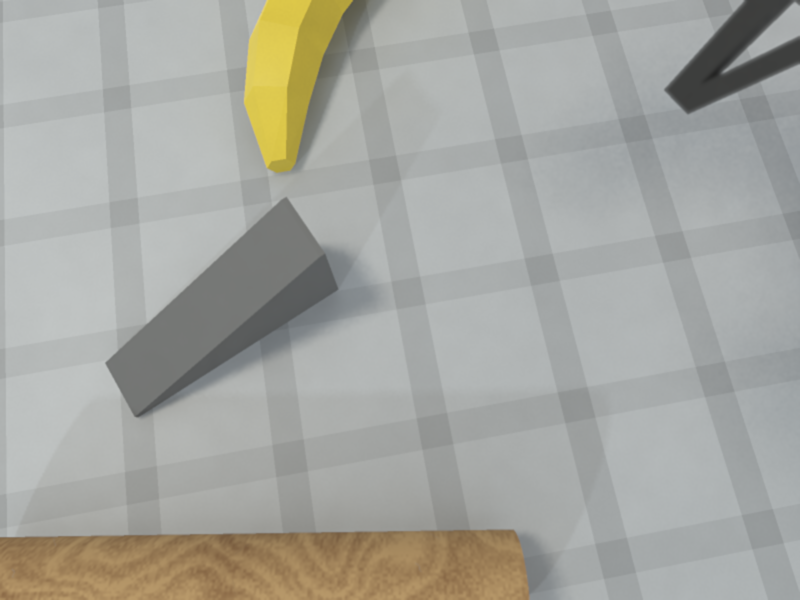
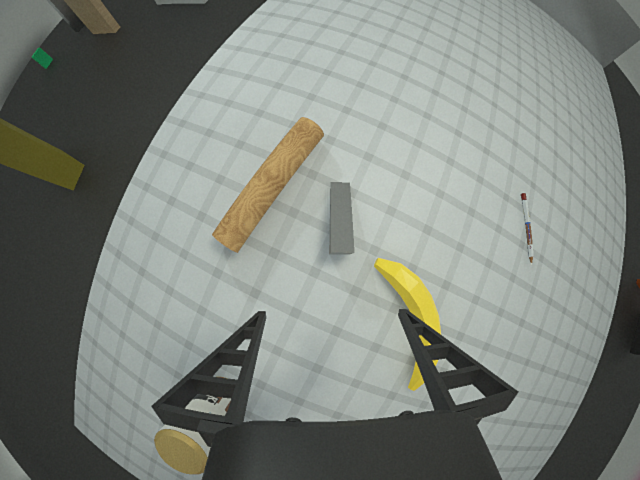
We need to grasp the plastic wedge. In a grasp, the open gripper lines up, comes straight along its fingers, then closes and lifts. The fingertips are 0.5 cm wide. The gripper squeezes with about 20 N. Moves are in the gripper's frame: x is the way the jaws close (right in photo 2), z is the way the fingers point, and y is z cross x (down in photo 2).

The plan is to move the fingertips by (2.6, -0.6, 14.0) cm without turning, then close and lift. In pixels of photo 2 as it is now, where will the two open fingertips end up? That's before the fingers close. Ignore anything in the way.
(311, 232) and (384, 232)

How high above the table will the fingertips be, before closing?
1.8 cm

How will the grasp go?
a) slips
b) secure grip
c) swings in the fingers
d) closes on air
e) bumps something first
b

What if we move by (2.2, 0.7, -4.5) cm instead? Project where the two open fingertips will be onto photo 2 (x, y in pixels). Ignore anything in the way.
(299, 380) and (456, 367)

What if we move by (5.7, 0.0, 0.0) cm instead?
(361, 314) and (475, 305)

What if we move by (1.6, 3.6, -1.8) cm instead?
(294, 377) and (419, 370)

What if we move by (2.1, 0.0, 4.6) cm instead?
(304, 279) and (407, 277)

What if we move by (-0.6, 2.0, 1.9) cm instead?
(264, 321) and (378, 320)

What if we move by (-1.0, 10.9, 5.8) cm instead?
(277, 366) and (356, 366)

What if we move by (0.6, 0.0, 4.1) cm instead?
(283, 282) and (391, 280)

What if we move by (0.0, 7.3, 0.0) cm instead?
(277, 390) and (382, 387)
